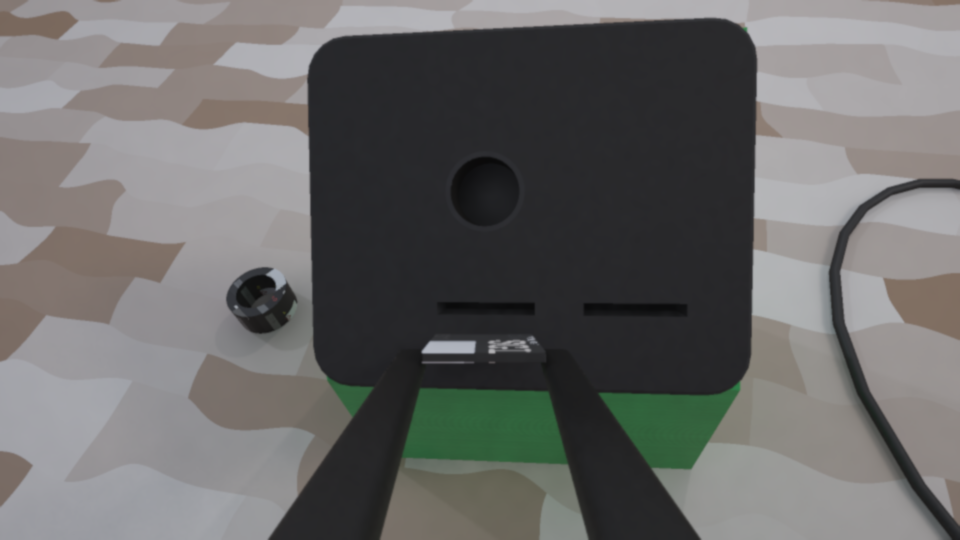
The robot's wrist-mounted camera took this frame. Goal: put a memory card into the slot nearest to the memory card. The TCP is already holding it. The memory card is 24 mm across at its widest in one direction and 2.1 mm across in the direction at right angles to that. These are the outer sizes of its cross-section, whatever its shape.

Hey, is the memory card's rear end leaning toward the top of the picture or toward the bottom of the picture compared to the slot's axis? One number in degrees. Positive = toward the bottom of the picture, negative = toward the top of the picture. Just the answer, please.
-4

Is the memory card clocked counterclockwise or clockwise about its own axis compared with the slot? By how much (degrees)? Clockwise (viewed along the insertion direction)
0 degrees

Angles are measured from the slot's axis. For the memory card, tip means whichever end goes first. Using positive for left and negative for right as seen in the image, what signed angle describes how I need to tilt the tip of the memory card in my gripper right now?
-6°

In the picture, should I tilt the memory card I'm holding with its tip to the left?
No

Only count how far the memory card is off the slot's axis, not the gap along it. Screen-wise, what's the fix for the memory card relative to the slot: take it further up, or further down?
Take it further up on the screen.
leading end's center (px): [483, 338]
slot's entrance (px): [485, 308]
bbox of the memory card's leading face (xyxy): [435, 334, 531, 342]
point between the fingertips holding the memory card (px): [483, 356]
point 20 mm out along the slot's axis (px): [475, 319]

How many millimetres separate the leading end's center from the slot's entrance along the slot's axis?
Unclear when looking along the axis: about 0 to 14 mm. A look from the side would help.
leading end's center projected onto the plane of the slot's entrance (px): [485, 335]
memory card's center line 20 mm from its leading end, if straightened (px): [473, 354]
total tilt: 7 degrees
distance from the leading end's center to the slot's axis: 7.0 mm
